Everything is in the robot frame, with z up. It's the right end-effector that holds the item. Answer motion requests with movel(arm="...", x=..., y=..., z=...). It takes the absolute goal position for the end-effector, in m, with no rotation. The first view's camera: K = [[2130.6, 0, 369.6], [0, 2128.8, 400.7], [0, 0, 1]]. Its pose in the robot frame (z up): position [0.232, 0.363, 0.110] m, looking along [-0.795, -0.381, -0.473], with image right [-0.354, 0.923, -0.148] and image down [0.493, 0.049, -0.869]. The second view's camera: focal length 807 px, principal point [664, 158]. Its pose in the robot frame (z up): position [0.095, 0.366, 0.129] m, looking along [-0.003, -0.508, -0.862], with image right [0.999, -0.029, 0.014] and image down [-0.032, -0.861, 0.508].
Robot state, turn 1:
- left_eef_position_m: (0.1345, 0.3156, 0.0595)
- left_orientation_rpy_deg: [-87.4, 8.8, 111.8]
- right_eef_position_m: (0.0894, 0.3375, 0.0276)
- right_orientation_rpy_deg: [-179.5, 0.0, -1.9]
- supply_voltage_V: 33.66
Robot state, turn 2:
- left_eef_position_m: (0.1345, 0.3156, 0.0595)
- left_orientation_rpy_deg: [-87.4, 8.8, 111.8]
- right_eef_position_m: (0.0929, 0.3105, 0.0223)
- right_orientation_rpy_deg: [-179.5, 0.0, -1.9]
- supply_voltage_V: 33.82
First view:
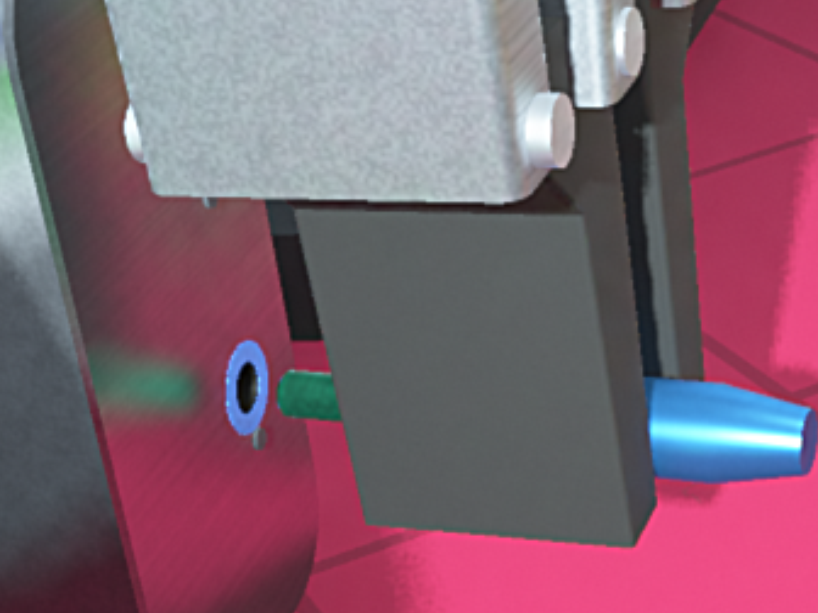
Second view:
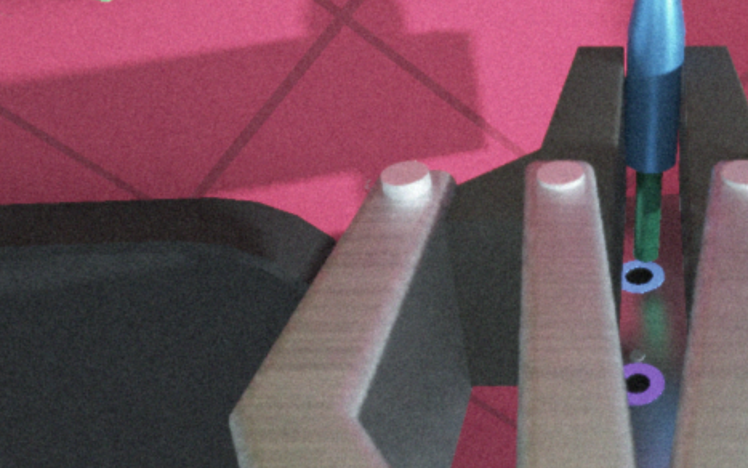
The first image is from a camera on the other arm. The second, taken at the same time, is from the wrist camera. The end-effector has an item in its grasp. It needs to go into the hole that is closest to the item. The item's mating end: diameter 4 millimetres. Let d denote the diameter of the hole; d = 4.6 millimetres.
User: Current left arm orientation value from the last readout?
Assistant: [-87.4, 8.8, 111.8]
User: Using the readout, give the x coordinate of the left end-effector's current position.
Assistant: 0.1345
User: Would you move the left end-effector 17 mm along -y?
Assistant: movel(arm="left", x=0.1345, y=0.2986, z=0.0595)
